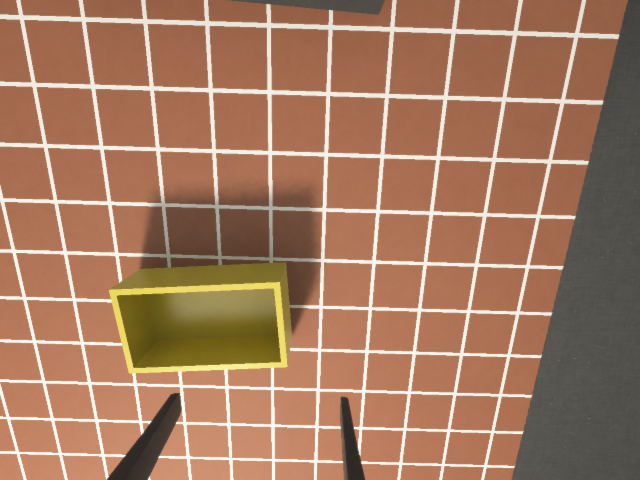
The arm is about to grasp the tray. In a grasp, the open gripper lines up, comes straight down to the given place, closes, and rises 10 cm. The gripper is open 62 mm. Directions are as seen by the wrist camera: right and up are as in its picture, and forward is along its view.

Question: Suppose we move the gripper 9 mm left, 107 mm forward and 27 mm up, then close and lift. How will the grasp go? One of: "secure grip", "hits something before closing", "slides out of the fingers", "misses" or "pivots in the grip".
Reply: secure grip

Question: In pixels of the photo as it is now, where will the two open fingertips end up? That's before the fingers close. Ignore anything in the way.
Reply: (230, 290) and (317, 292)
